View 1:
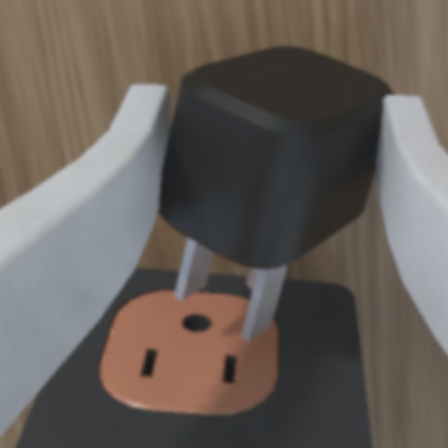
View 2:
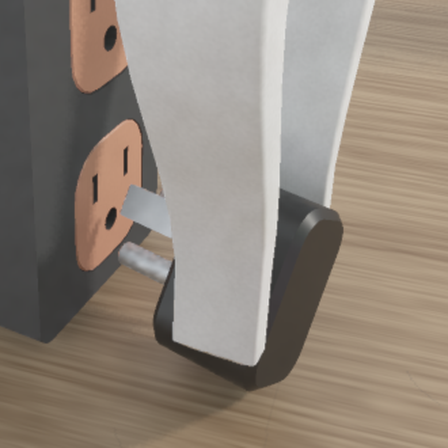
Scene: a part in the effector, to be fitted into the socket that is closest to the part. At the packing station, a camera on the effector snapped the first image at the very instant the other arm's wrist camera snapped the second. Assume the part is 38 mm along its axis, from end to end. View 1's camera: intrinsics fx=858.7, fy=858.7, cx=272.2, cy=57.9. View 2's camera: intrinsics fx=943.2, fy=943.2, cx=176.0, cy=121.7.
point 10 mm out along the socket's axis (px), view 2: x=152, y=208
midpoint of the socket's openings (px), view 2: x=110, y=195
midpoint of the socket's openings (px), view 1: x=193, y=345
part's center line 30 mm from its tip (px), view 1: x=284, y=130
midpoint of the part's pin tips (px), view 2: x=133, y=224

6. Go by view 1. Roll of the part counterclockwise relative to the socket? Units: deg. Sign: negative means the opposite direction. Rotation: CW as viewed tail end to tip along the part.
-31

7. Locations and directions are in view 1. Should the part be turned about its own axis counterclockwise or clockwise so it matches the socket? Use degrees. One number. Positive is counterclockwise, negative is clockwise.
31
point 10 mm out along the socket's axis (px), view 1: x=195, y=292
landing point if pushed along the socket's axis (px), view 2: x=93, y=211
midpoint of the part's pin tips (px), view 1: x=240, y=300

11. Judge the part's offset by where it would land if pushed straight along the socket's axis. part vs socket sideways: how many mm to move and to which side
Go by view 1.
7 mm, left

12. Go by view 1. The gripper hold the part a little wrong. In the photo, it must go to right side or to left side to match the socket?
Left side
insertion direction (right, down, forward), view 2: [-0.90, -0.24, 0.38]
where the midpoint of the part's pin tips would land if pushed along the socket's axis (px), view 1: x=236, y=348

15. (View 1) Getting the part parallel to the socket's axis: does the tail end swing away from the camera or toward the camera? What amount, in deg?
toward, 1 degree

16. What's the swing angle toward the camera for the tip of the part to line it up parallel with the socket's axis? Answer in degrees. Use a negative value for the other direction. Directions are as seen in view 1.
-1

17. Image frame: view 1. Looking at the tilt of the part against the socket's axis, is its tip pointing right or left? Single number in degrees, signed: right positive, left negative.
-9

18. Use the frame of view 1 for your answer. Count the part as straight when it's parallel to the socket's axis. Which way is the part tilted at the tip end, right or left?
Left
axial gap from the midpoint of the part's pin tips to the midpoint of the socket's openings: 0.009 m
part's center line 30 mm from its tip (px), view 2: x=261, y=284
